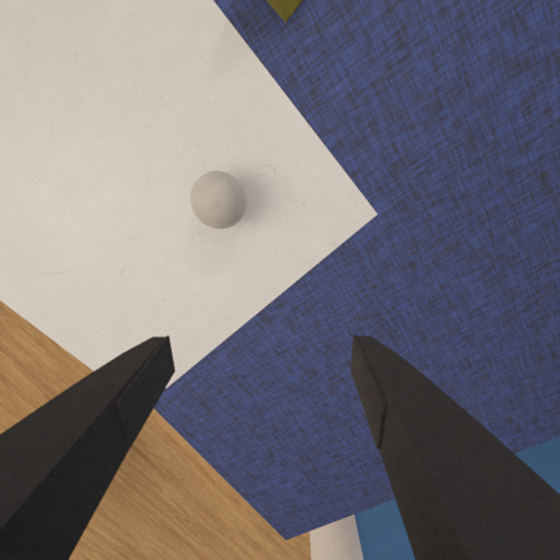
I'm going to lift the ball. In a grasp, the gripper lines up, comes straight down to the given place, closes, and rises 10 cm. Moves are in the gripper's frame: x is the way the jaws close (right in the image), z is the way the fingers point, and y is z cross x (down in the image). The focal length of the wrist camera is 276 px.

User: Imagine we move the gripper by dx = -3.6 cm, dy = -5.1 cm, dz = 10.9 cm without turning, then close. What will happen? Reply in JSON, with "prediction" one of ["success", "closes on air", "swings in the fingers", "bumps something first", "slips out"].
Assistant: {"prediction": "success"}
